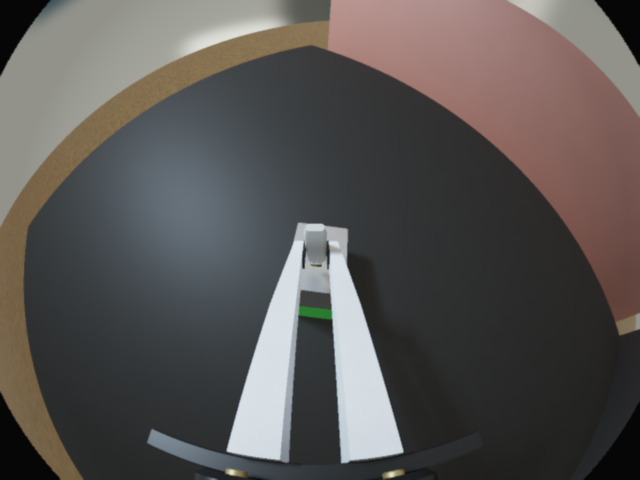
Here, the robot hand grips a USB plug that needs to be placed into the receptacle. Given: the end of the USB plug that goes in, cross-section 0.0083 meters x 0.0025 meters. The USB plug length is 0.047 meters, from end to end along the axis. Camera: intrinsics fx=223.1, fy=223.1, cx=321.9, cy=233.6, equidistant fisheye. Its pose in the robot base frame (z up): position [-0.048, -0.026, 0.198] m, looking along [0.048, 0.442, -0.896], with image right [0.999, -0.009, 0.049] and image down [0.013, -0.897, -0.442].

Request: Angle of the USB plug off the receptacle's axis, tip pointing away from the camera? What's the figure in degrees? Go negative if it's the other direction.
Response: 11
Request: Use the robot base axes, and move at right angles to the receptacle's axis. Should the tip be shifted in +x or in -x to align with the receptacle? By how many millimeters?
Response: 0.1 mm +x
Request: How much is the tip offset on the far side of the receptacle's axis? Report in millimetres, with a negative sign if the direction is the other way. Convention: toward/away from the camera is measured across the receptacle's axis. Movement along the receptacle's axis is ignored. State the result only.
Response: -4.3
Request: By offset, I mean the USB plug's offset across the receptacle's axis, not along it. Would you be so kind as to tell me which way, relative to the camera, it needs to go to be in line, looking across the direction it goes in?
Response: Away from the camera
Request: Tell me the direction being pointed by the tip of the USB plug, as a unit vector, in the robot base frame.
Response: [0.05, -0.08, -1.00]
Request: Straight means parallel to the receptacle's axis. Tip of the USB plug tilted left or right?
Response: Right
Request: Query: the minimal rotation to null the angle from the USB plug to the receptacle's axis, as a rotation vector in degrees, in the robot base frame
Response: [-11, 5, -1]
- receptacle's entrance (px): (316, 265)
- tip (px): (316, 263)
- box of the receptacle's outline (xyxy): [310, 262, 322, 267]
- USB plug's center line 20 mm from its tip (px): (316, 250)
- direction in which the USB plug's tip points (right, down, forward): [0.00, 0.51, 0.86]
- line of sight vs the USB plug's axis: 23°
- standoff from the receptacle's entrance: 8.9 mm
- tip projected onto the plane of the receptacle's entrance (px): (316, 269)
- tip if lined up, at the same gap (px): (317, 258)
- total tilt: 12°
